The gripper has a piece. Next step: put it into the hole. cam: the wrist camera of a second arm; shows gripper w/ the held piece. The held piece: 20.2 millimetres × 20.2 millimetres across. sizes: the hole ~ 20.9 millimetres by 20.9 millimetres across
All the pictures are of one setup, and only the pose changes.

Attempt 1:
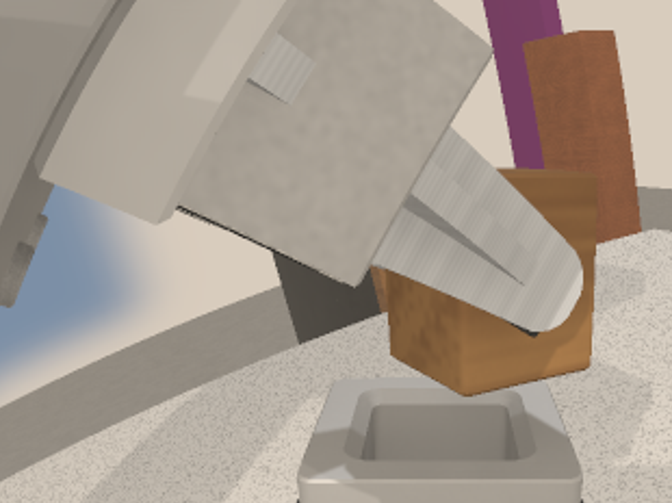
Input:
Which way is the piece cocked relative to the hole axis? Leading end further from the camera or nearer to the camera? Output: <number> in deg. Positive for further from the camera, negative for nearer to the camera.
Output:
-1
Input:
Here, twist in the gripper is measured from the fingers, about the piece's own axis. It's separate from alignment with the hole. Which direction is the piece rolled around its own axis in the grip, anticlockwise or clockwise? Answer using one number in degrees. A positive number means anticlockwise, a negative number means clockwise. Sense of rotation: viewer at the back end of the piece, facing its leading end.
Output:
0
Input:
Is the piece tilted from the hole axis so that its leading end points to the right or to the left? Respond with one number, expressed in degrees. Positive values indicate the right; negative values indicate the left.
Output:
2
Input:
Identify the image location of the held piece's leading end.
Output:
(488, 362)

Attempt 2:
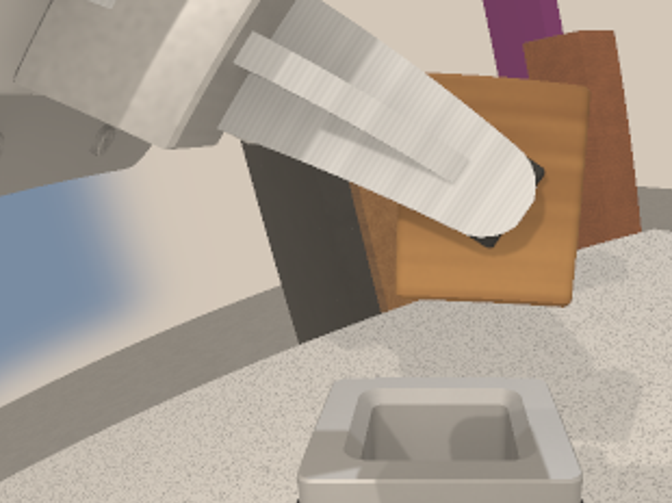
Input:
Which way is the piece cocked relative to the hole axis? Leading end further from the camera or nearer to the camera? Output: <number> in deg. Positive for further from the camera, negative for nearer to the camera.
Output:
-1
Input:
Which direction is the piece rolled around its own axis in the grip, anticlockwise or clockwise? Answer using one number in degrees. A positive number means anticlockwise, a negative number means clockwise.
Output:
-3
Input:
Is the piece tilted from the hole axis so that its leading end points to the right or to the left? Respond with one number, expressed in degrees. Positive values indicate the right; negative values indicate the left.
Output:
-3
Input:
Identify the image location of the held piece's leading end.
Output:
(477, 286)

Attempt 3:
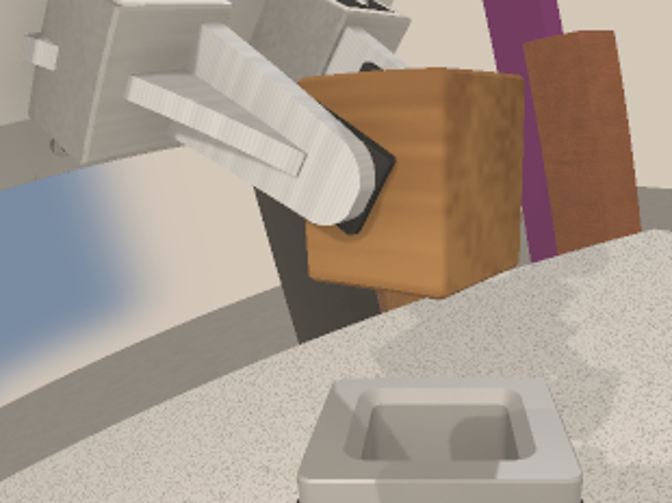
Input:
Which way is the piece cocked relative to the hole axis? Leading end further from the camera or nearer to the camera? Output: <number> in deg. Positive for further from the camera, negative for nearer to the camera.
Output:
3
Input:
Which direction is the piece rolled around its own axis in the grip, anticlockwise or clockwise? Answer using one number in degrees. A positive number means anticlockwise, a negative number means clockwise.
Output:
0
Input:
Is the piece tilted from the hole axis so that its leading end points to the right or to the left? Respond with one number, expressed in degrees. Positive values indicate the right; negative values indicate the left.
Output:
0
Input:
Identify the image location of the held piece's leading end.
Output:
(416, 271)
